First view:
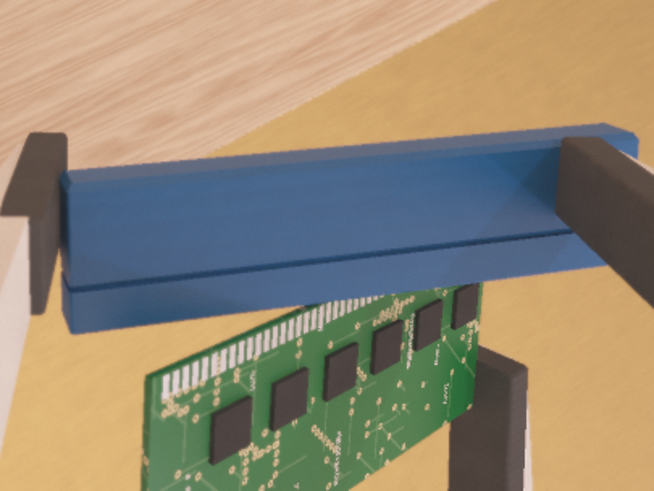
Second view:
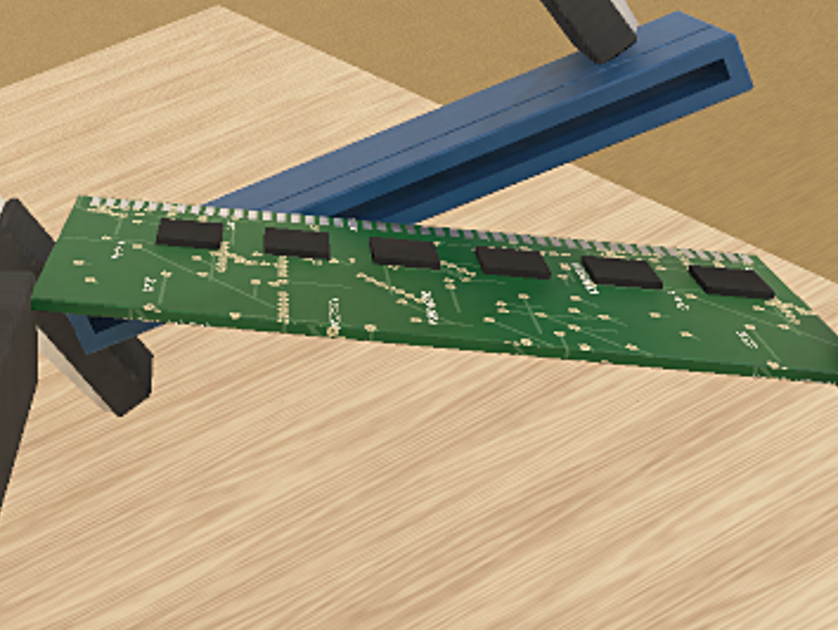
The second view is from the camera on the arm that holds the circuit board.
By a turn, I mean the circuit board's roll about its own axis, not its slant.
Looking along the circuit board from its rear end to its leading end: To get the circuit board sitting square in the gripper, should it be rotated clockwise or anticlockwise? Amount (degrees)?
4° anticlockwise
